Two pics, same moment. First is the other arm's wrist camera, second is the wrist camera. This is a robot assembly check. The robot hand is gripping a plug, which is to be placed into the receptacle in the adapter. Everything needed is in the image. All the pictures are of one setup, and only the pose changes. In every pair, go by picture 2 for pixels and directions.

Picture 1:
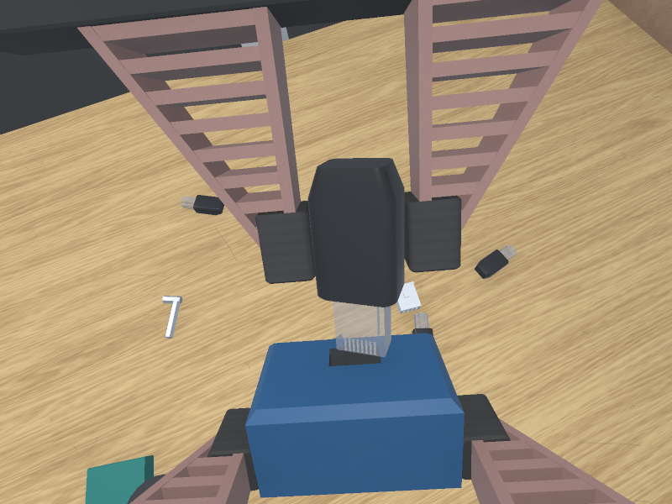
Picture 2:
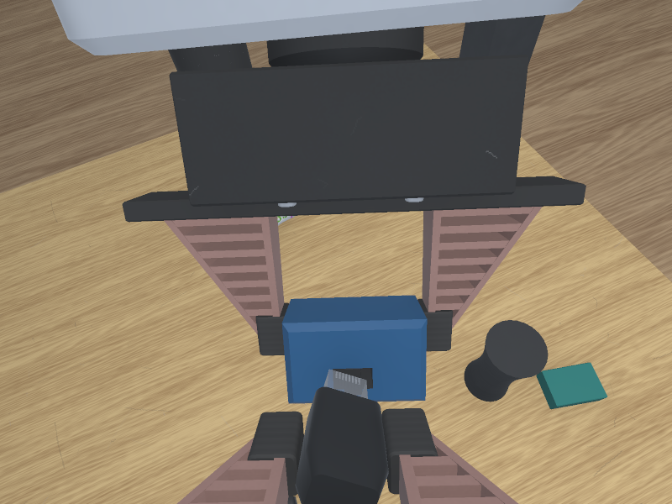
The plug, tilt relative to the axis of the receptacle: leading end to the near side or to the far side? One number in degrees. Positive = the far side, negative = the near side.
3

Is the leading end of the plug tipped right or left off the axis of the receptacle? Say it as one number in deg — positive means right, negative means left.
1
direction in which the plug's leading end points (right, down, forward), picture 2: [0.04, -0.20, 0.98]
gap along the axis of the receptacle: 2.8 mm

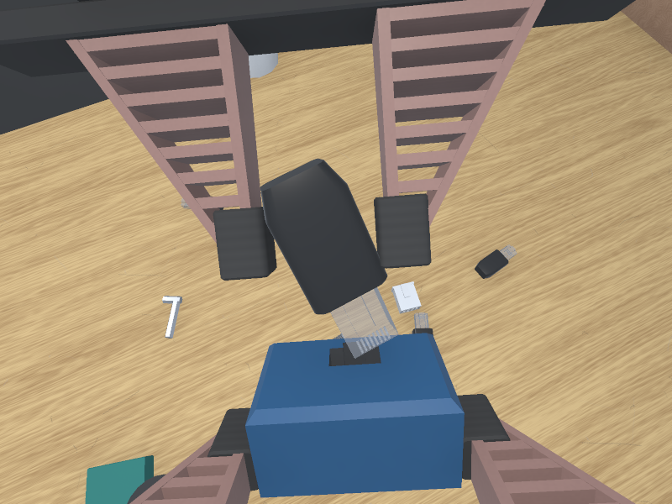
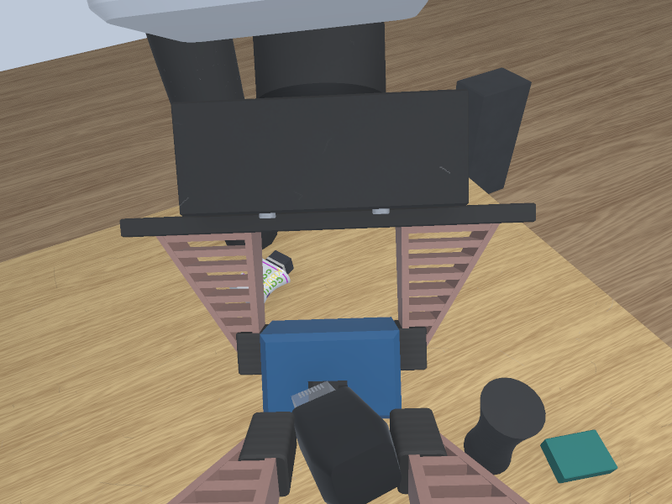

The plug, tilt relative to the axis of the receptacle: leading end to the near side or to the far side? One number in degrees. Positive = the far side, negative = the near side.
6

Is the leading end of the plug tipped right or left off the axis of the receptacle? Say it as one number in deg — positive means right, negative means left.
-19
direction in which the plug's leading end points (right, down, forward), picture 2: [-0.31, 0.01, 0.95]
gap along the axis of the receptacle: 3.9 mm

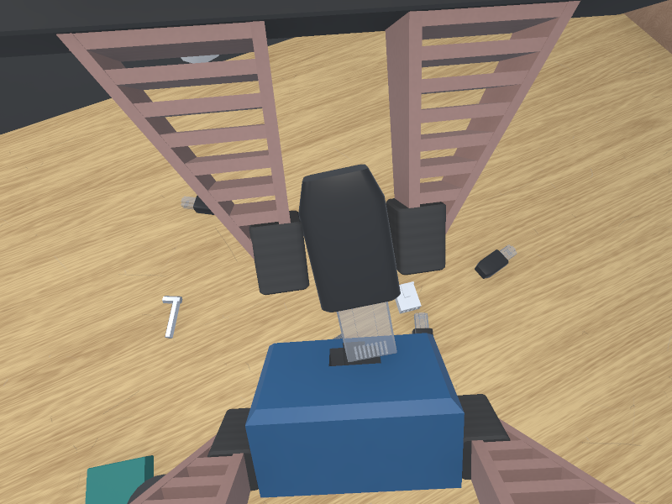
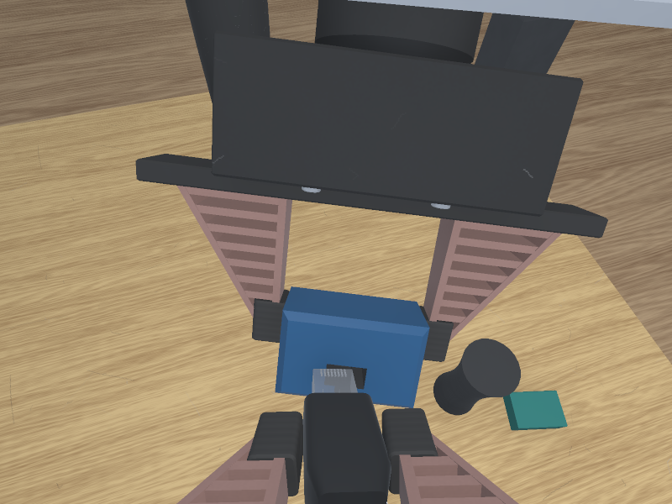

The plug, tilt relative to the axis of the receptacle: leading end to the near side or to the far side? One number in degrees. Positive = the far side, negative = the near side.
-2

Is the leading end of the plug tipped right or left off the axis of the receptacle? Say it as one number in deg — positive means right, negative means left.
-7
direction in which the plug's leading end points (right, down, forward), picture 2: [-0.10, -0.29, 0.95]
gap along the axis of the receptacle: 0.9 mm
